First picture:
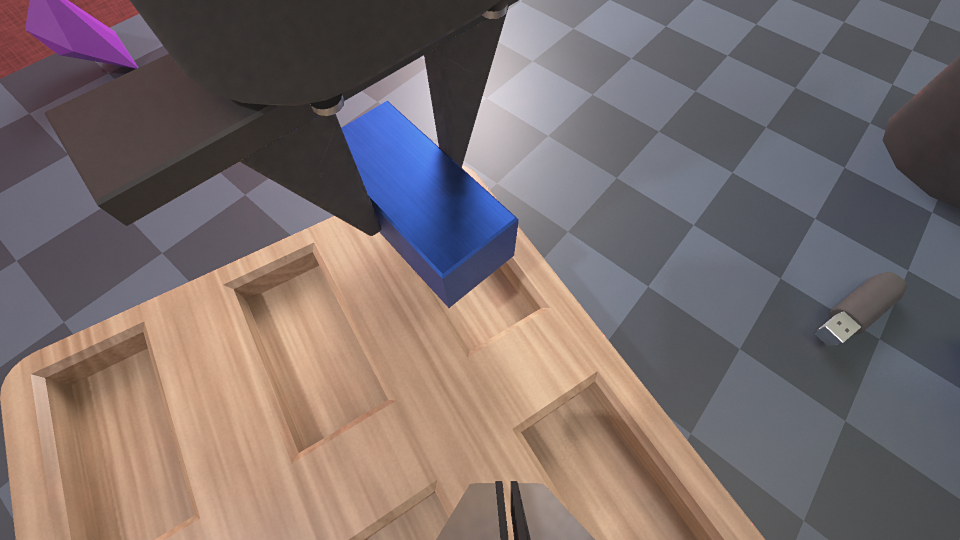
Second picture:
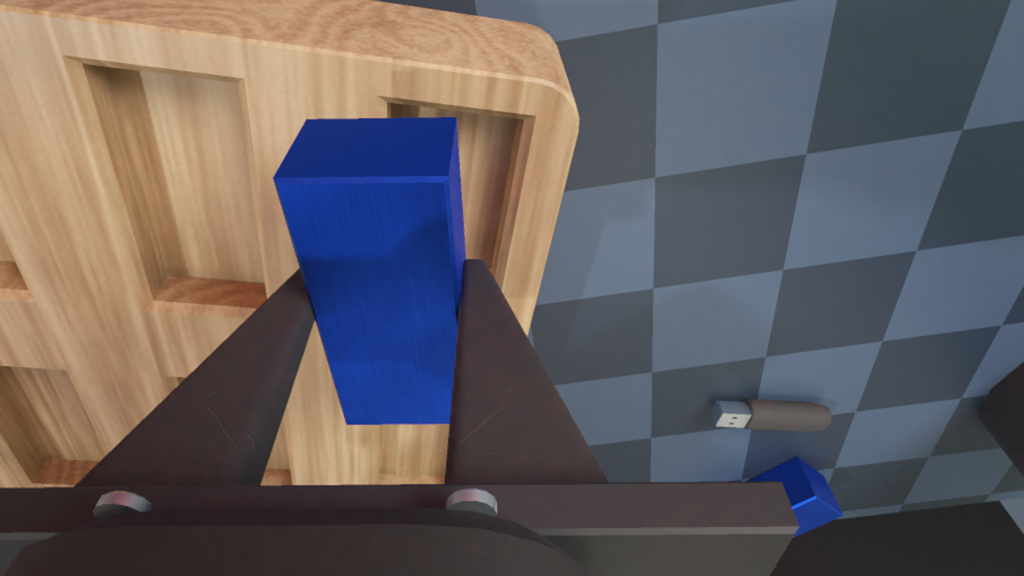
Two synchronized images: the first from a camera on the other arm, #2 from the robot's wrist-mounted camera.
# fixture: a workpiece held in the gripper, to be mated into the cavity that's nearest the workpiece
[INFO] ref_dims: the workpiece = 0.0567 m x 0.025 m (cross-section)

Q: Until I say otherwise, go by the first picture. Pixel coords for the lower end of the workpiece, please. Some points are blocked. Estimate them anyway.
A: [421, 220]

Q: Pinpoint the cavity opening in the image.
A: [459, 257]

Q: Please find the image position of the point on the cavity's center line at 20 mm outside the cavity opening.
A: [458, 225]

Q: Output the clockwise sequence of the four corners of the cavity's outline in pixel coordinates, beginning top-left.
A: [385, 214], [450, 183], [541, 305], [469, 348]

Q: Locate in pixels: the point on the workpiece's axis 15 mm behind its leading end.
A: [414, 190]

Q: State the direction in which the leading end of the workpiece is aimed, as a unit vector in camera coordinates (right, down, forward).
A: [0.01, 0.44, 0.90]

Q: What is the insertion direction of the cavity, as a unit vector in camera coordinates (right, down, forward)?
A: [-0.03, 0.46, 0.89]

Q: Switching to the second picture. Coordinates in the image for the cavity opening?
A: [443, 236]

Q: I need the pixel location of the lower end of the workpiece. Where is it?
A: [402, 252]

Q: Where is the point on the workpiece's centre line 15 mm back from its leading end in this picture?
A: [392, 302]

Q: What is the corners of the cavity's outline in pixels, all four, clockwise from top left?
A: [386, 106], [524, 123], [485, 331], [380, 323]

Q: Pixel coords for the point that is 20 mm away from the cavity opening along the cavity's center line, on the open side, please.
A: [440, 292]

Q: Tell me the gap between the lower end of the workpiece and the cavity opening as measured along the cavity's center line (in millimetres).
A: 18.6

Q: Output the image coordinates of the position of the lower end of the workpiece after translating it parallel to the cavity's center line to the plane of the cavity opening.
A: [409, 201]

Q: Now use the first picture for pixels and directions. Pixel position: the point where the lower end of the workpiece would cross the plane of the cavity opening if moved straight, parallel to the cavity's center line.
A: [427, 250]

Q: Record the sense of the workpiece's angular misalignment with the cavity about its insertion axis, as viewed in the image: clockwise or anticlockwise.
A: anticlockwise

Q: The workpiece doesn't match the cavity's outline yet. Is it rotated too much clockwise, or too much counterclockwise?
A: It's rotated too much counterclockwise.

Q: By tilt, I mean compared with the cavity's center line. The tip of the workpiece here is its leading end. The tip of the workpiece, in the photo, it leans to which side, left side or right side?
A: right

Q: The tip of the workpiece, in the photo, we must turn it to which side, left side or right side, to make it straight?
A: left

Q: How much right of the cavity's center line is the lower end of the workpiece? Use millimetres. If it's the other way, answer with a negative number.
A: -10.9

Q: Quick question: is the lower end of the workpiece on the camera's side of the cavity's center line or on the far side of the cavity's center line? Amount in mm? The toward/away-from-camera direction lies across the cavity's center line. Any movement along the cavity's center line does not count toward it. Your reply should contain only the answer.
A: 4.1 mm to the far side

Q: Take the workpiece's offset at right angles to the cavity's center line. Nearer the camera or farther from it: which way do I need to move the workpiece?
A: Nearer the camera.

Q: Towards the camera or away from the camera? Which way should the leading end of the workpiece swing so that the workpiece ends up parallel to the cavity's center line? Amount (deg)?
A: 1° towards
